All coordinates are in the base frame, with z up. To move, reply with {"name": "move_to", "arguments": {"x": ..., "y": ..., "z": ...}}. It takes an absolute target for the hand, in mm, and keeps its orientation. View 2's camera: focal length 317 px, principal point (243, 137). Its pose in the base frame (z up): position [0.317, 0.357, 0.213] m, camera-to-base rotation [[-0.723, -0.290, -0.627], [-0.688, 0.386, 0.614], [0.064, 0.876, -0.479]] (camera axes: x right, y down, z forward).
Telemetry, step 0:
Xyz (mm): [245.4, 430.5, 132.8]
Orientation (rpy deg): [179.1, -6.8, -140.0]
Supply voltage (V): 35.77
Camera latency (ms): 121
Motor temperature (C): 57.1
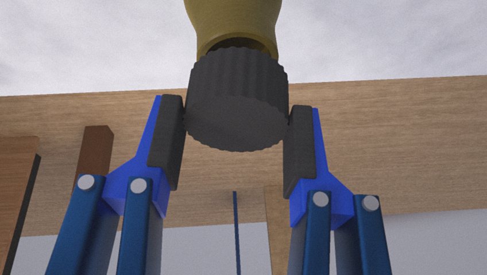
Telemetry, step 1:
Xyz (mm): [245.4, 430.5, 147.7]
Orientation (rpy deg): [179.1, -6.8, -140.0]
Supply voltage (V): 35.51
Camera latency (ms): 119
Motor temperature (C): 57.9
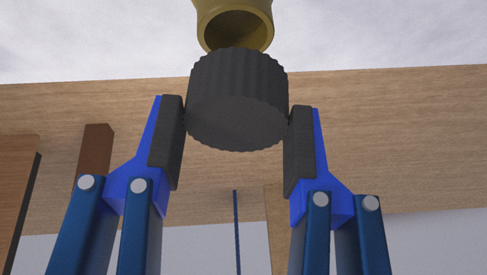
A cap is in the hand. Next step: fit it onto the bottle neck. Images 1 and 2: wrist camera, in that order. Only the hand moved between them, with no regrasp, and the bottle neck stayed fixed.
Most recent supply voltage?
35.51 V
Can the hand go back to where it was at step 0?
{"name": "move_to", "arguments": {"x": 245.4, "y": 430.5, "z": 132.8}}
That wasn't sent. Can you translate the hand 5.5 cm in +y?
{"name": "move_to", "arguments": {"x": 245.4, "y": 485.5, "z": 147.7}}
